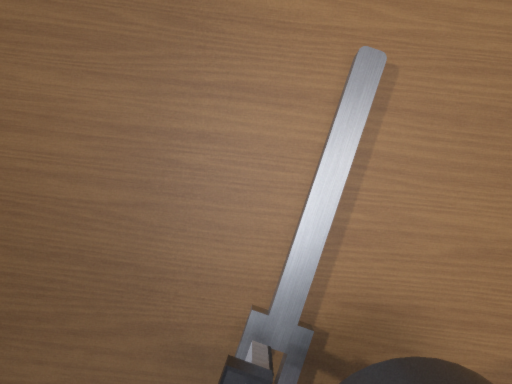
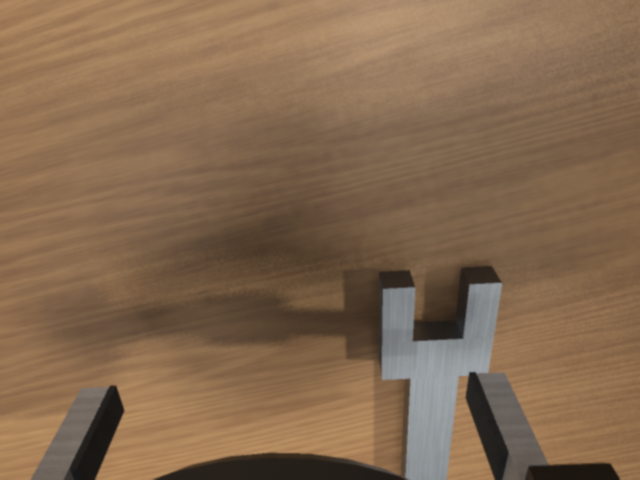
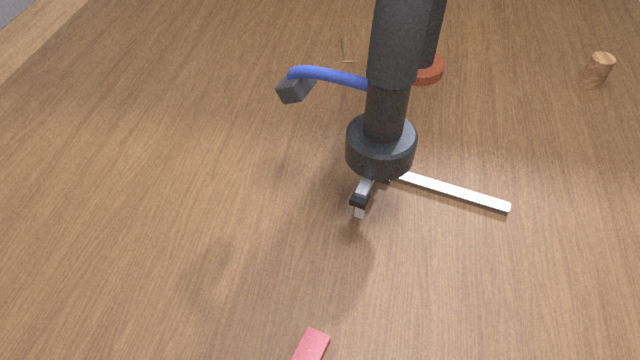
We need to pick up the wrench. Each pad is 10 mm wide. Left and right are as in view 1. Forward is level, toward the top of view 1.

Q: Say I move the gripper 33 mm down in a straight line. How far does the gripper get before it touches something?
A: About 17 mm
